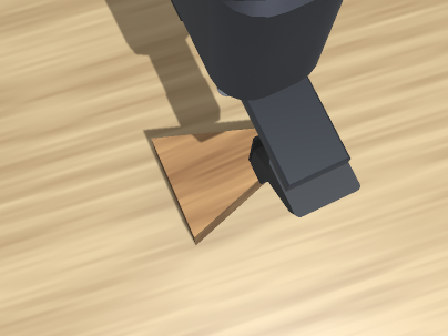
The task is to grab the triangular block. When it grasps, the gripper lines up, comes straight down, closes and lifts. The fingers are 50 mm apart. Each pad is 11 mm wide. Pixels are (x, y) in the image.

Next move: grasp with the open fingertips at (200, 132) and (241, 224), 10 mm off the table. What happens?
It's held firmly, and lifts cleanly.
